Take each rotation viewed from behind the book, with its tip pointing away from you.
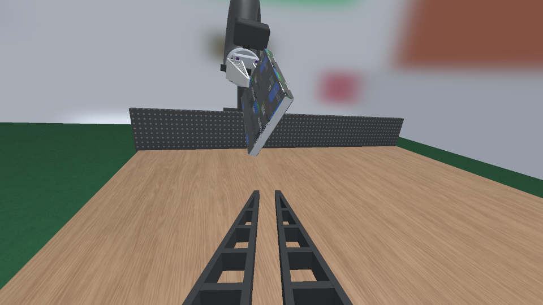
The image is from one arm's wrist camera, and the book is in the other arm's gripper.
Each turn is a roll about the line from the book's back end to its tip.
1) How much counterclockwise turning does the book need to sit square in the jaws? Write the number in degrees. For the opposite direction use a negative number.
-16

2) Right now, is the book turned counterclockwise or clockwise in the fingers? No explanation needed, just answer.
Counterclockwise
